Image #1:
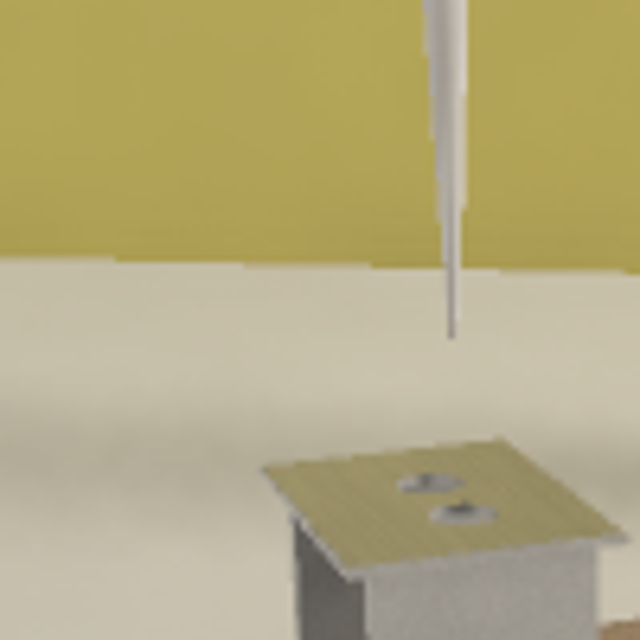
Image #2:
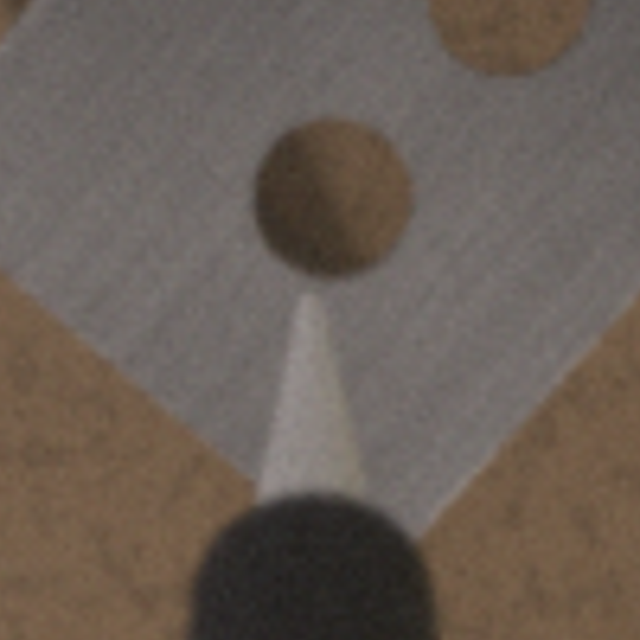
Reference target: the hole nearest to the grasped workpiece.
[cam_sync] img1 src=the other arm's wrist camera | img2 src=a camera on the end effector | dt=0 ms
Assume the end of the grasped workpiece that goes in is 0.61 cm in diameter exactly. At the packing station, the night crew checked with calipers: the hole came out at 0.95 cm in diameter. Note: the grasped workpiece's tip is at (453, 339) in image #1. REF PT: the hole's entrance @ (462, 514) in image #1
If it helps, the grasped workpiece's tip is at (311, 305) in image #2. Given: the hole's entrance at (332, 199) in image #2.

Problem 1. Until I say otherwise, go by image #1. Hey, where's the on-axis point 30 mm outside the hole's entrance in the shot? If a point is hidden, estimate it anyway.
(457, 291)
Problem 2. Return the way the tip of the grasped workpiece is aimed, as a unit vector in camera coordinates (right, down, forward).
[0.04, 0.92, 0.38]
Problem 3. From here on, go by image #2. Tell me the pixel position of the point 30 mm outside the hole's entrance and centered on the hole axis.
(336, 332)
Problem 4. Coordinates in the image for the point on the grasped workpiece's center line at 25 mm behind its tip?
(311, 442)
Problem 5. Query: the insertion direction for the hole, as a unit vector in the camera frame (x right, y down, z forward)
[0.01, -0.47, 0.88]
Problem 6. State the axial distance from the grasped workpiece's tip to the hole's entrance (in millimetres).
24.0 mm
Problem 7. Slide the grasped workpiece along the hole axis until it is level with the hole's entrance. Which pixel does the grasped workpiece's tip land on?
(311, 202)
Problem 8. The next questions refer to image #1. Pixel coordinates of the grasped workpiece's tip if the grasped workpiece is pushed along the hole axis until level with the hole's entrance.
(458, 517)
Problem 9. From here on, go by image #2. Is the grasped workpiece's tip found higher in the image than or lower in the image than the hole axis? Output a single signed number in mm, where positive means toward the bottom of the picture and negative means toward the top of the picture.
0.1
